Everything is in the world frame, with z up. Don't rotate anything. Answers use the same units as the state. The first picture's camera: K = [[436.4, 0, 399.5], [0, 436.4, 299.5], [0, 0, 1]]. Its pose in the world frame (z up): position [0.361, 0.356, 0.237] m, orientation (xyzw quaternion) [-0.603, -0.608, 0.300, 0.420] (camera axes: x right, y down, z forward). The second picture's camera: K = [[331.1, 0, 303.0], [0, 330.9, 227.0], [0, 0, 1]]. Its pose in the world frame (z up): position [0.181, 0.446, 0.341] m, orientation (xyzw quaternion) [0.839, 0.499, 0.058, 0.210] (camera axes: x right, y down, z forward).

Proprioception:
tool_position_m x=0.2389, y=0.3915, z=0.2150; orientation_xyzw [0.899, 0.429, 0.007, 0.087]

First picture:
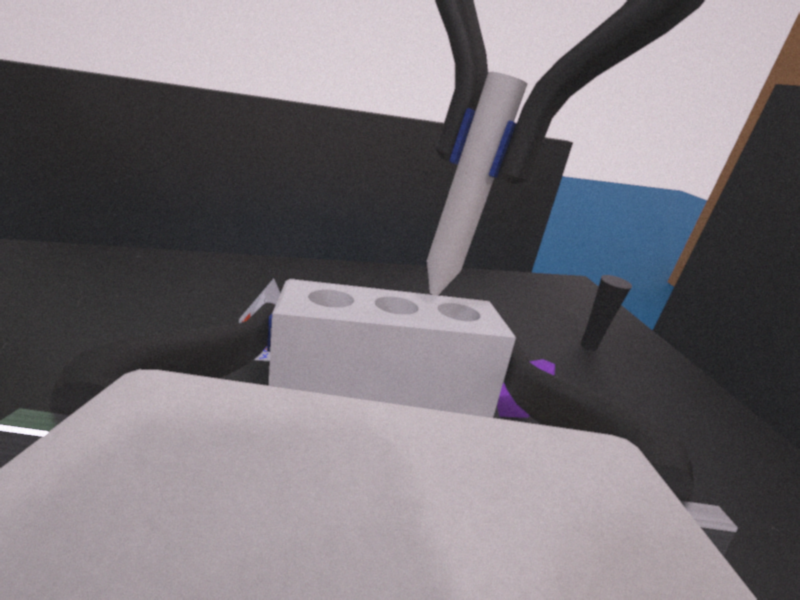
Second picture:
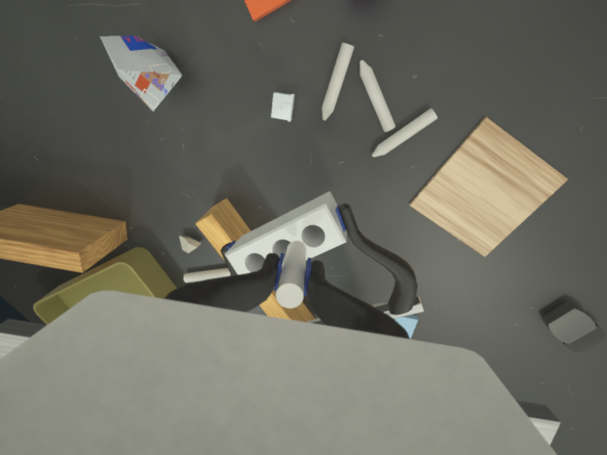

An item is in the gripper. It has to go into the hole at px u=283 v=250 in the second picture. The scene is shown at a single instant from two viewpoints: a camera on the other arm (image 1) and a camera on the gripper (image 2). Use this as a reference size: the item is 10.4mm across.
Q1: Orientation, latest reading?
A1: [0.899, 0.429, 0.007, 0.087]
